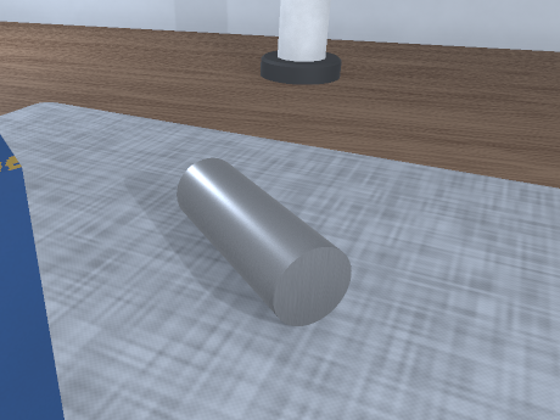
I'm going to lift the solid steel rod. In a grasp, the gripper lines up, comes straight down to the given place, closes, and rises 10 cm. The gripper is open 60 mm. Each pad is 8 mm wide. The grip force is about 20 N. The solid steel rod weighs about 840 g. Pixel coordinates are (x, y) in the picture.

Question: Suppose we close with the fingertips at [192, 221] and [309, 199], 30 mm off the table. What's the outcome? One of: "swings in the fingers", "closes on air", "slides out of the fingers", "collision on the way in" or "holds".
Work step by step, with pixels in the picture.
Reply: Way in: clear.
The fingers overlap it by 7 mm from their tips.
They meet a corner or a slope.
That's too steep for friction to hold.
Answer: slides out of the fingers
